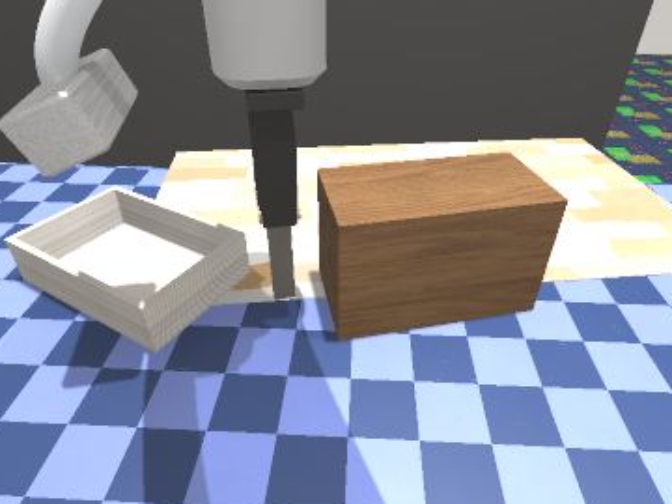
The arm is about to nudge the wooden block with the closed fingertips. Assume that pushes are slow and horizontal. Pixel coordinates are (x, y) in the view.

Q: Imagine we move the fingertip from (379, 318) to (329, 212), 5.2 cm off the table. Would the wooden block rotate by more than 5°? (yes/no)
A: yes

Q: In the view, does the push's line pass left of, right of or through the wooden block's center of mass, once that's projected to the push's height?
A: Left of it

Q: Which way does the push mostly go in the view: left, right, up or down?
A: up
